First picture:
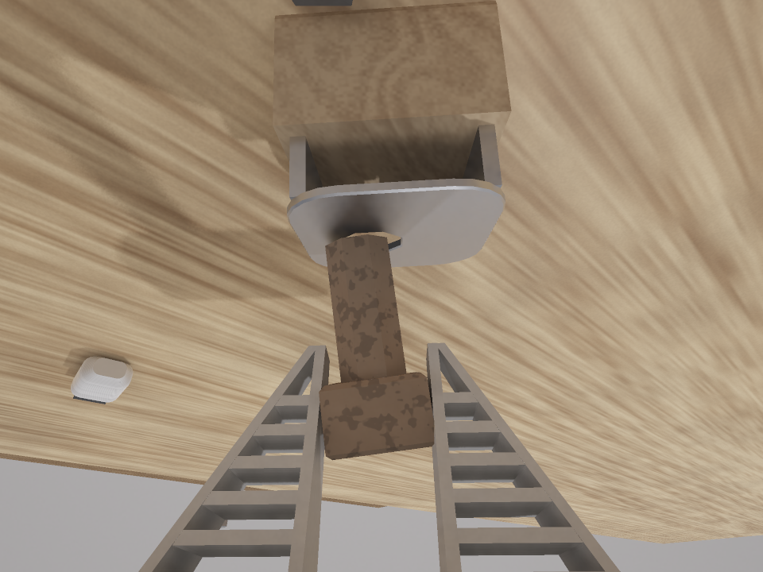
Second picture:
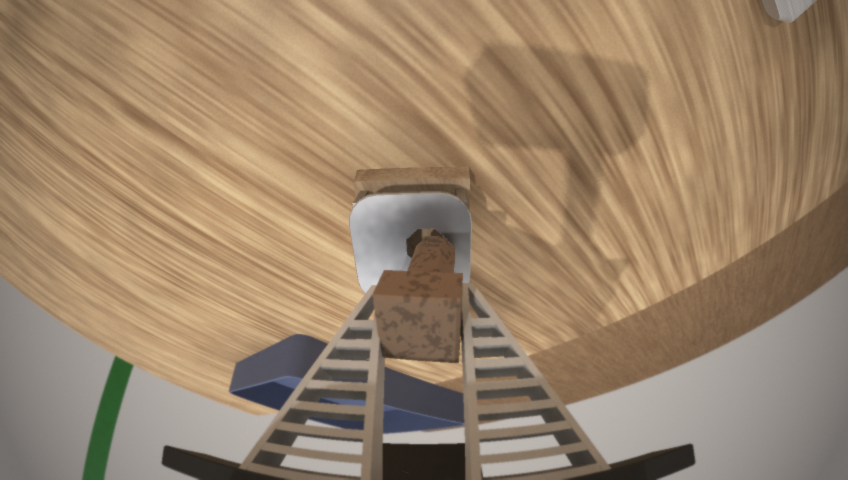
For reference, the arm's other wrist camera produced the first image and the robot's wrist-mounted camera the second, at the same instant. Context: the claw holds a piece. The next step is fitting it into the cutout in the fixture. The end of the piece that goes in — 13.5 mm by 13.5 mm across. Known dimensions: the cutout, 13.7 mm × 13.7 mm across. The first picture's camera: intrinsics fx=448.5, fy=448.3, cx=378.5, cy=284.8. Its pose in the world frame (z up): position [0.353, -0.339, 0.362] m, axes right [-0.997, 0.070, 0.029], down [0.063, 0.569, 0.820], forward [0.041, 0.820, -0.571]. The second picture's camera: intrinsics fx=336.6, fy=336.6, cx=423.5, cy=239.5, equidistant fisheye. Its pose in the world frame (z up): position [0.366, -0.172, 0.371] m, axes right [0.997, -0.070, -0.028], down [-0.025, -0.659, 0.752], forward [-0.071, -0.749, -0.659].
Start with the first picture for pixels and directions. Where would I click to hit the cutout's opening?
[370, 243]
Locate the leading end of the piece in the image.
[357, 245]
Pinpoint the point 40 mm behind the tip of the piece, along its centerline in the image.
[381, 431]
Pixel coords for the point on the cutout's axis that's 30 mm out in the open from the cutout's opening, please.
[376, 378]
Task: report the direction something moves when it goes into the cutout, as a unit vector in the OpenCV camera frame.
[-0.04, -0.97, 0.25]
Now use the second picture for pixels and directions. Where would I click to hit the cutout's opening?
[427, 246]
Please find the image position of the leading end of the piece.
[435, 253]
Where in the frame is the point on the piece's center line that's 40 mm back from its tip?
[418, 326]
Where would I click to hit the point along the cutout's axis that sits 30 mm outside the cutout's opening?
[422, 300]
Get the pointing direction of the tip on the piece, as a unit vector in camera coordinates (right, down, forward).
[0.13, -0.41, 0.90]
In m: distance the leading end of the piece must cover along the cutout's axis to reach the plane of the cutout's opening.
0.001 m
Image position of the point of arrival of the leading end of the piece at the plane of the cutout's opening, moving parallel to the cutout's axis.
[435, 252]
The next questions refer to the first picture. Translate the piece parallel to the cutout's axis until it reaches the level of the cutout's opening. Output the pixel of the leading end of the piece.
[356, 241]
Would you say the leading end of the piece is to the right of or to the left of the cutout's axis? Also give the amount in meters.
left, 0.003 m
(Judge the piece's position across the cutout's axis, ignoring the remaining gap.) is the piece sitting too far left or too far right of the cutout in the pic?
too far left
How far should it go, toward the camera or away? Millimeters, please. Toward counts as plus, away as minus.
-2 mm
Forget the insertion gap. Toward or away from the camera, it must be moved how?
Away from the camera
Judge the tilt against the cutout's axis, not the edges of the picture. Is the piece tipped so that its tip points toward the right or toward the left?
Its tip points toward the left.
